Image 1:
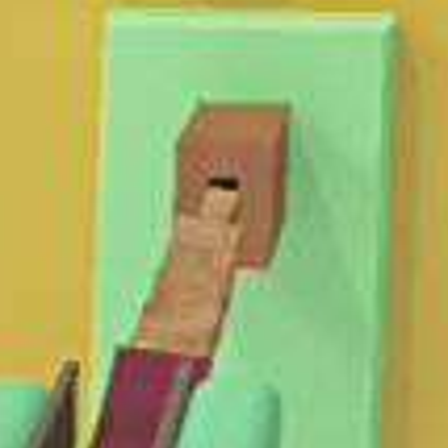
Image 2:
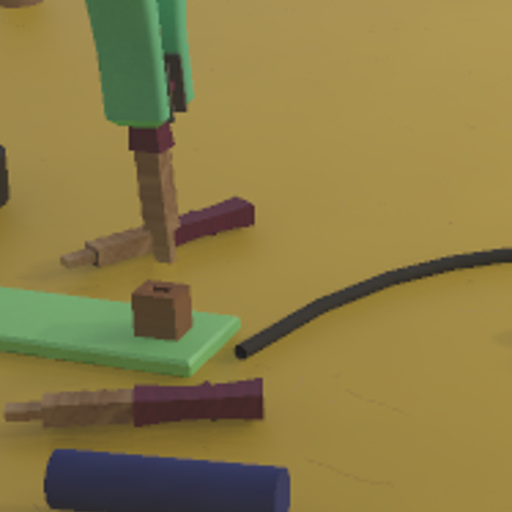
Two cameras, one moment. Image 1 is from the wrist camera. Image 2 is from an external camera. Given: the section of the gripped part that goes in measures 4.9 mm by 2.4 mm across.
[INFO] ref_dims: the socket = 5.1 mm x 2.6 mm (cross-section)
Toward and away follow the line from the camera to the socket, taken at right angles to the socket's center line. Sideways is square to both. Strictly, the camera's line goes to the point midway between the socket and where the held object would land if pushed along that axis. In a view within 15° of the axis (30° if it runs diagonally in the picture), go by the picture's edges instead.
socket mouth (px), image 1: (222, 206)
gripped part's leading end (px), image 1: (218, 216)
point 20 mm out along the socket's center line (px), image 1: (174, 316)
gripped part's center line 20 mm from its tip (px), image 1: (176, 345)
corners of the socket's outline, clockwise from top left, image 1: (208, 178), (237, 178), (235, 234), (206, 234)
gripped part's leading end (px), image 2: (165, 261)
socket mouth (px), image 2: (160, 289)
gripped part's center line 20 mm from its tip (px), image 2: (156, 182)
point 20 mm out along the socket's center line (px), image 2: (154, 211)
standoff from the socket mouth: 0.79 cm
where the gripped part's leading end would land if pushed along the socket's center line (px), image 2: (168, 291)
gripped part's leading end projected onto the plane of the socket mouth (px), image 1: (234, 179)
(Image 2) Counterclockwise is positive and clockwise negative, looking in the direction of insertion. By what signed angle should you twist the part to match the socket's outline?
+9°
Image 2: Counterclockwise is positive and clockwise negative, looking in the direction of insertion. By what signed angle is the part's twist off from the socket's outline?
-9°
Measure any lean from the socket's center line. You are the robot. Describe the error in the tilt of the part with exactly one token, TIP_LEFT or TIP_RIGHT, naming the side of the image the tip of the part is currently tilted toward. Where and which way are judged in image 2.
TIP_RIGHT
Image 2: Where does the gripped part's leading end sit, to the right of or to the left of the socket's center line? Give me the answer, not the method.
right
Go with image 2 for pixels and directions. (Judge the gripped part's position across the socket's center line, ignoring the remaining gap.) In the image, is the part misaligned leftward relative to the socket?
No
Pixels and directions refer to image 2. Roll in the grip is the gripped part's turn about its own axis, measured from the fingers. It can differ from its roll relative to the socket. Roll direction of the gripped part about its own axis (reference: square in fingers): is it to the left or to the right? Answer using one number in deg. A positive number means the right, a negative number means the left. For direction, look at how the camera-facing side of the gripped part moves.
-9
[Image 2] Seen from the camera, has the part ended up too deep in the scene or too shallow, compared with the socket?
Too shallow
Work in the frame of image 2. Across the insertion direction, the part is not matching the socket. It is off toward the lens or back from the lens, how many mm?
Toward the lens, 2.1 mm.
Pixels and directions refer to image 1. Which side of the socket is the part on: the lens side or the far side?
the lens side
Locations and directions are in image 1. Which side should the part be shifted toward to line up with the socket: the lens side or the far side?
the far side
